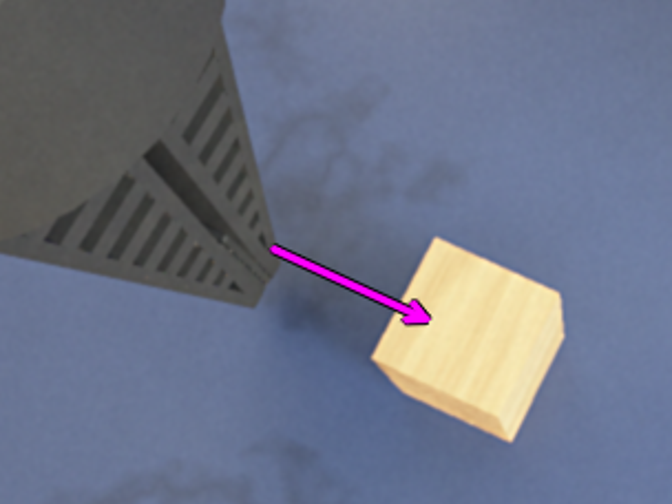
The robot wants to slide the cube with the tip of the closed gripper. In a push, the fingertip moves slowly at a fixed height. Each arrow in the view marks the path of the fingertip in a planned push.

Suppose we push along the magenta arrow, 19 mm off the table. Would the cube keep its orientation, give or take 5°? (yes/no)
yes
